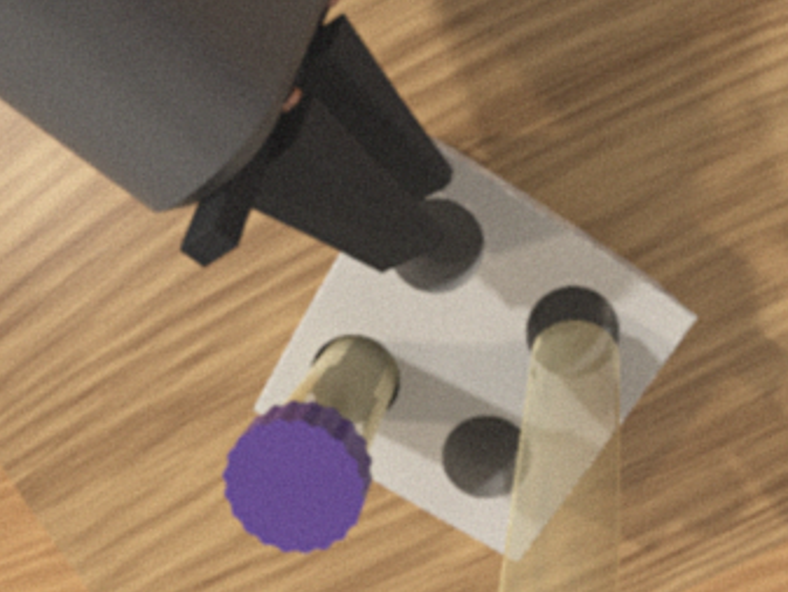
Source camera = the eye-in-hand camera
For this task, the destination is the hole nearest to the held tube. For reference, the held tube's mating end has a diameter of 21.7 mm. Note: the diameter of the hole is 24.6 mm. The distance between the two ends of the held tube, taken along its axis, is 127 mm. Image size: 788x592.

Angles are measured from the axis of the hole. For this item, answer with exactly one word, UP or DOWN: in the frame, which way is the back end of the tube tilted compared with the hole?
DOWN
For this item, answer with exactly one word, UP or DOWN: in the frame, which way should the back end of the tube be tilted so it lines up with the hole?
UP
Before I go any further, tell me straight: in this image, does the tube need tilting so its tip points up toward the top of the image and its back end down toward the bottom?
No
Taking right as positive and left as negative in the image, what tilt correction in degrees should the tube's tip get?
-6°
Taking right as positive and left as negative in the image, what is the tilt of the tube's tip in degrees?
6°
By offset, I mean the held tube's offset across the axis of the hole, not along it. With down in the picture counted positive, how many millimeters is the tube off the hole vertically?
3.8 mm
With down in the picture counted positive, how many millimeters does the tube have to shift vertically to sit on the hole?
-3.8 mm
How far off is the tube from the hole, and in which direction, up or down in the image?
3.8 mm down
